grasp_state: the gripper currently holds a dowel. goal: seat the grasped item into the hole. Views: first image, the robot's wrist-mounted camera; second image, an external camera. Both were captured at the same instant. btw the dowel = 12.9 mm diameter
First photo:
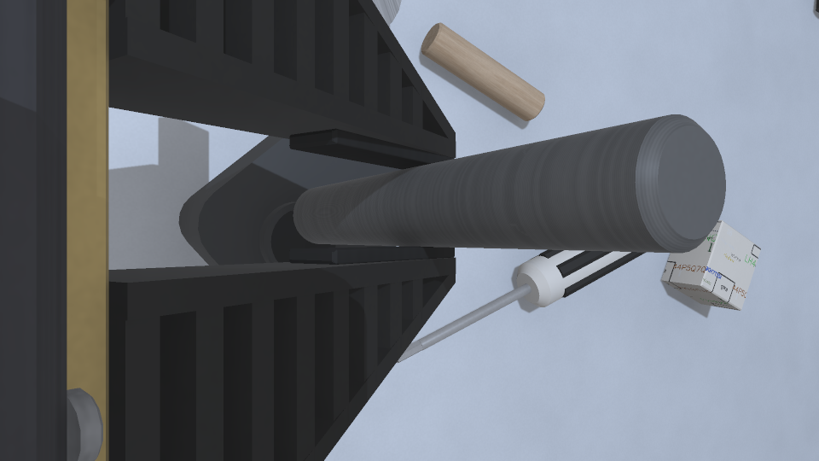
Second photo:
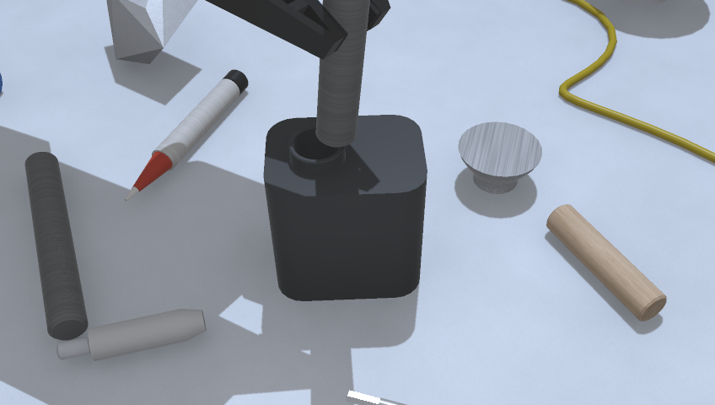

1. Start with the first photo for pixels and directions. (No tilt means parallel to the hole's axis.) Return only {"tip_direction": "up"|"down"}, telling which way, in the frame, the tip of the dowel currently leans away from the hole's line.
{"tip_direction": "down"}
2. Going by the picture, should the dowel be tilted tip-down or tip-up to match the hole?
tip-up
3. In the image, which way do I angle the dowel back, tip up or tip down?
Tip up
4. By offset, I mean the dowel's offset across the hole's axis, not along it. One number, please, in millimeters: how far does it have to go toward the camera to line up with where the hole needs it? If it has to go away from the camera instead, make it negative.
+2.4 mm
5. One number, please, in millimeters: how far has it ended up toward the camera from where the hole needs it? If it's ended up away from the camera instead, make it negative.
-2.4 mm
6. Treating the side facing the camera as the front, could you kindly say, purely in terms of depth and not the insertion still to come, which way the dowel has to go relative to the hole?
Toward the front
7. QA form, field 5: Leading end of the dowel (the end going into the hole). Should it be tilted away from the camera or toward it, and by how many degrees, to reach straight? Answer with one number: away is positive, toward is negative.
4°
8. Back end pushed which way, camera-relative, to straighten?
Toward the camera.
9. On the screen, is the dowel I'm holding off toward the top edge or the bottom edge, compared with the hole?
top
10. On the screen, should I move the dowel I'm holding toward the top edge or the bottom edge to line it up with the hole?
bottom
